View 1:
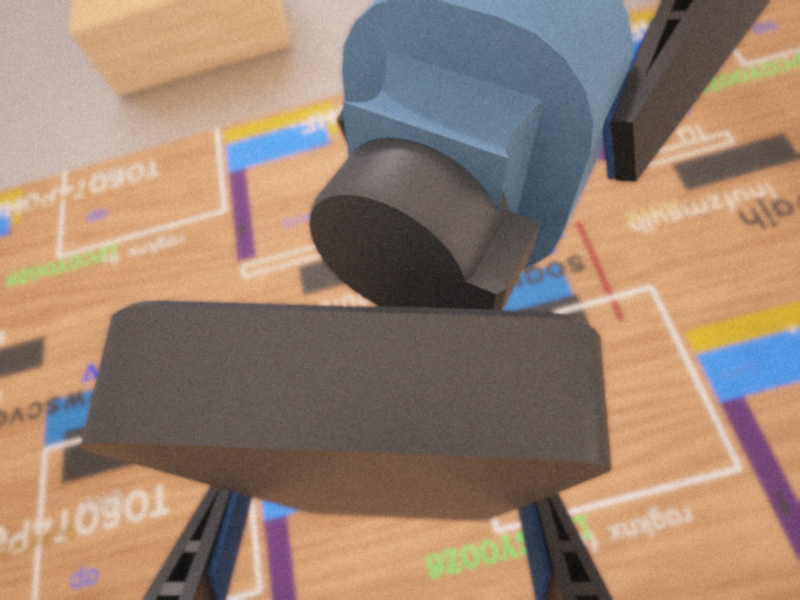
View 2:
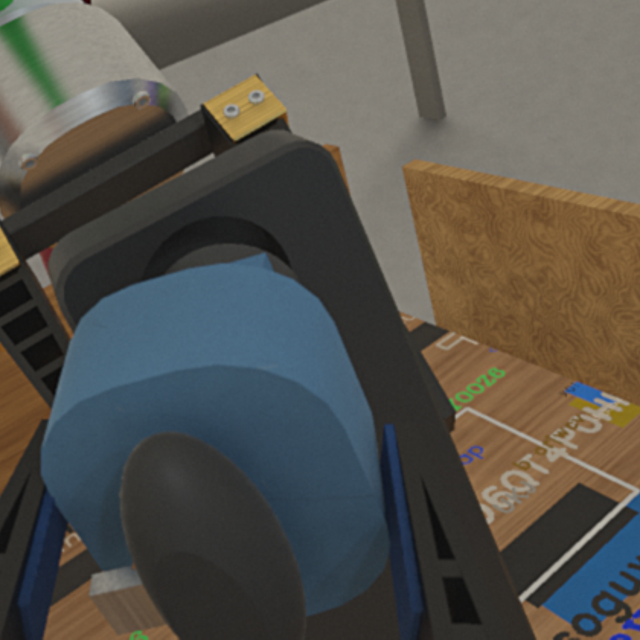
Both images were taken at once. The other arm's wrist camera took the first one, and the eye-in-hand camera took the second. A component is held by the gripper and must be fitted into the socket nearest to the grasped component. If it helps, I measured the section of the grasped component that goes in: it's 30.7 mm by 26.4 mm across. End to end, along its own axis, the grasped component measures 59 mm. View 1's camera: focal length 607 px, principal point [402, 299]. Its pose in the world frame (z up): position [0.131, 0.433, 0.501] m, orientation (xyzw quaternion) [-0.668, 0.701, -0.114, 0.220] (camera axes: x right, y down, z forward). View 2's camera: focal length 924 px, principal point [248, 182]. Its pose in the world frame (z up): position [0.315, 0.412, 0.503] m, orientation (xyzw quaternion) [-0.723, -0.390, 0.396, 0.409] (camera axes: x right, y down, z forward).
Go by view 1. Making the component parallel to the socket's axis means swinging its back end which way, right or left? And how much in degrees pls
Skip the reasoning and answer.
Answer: left, 25°
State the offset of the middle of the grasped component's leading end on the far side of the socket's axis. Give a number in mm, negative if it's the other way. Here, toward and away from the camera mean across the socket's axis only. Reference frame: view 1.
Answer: -2.8
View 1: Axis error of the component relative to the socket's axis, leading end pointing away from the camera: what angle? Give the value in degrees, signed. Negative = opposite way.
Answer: -10
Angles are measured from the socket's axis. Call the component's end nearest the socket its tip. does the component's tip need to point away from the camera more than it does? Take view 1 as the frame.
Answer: yes
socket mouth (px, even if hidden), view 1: [381, 354]
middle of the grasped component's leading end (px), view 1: [385, 263]
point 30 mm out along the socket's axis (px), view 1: [391, 171]
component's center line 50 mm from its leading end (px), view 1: [513, 68]
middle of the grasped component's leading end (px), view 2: [230, 303]
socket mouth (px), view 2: [218, 294]
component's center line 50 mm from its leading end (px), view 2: [218, 551]
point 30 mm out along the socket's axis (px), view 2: [269, 352]
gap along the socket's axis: 12.7 mm
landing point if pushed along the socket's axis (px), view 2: [211, 282]
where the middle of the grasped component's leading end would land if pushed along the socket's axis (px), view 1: [379, 348]
